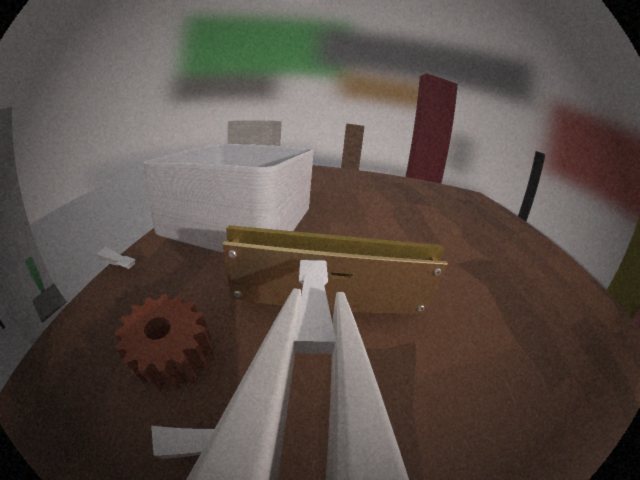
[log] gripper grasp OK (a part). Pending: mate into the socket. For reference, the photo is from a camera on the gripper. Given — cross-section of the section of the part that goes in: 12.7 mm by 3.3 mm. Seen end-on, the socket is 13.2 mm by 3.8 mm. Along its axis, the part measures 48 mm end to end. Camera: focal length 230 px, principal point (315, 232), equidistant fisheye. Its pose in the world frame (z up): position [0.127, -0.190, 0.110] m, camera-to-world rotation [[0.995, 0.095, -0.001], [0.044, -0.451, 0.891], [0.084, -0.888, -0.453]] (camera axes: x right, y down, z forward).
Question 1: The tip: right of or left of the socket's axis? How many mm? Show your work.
Tip at (313, 263), socket at (340, 276)
Gap along the axis ≈ 3.3 mm
Pushed straight in, it lands at (313, 259)
Its miss has a component of 27.1 px left
Scale that way ≈ 1.94 px/mm
Offset = 27.1 / 1.94 = 14.0 mm
So: Left, 14.0 mm
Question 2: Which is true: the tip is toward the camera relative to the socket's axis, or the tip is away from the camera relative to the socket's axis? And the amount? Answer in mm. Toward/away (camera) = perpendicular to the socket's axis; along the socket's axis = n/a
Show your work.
Tip at (313, 263), socket at (340, 276)
Gap along the axis ≈ 3.3 mm
Pushed straight in, it lands at (313, 259)
Its miss has a component of 17.0 px toward the camera
Scale that way ≈ 1.57 px/mm
Offset = 17.0 / 1.57 = 10.8 mm
So: Toward, 10.8 mm
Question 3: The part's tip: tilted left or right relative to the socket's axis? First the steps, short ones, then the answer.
Tip at (313, 263)
30 mm back along its center line: (313, 308)
If it were straight, that would be at (309, 306)
The difference has a component of 4.6 px right
At about 2.58 px/mm, that's 4.6 / 2.58 = 1.8 mm
Its back end leans asin(1.8 / 30) = 3° that way, so its tip points left
So: Left
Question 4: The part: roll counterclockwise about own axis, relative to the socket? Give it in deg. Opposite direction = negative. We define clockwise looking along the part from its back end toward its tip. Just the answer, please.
+2
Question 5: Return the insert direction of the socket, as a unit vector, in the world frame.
[0.00, 1.00, 0.00]
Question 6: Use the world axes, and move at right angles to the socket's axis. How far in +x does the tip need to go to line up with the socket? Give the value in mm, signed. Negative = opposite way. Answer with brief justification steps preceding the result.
Move right ≈ 14.0 mm, along [0.99, 0.00, 0.11]
Move away from the camera ≈ 10.8 mm, along [0.11, 0.00, -0.99]
x: 14.0 × 0.99 + 10.8 × 0.11 = 15.0 mm
So: +15.0
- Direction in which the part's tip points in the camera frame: [-0.02, -0.48, 0.88]
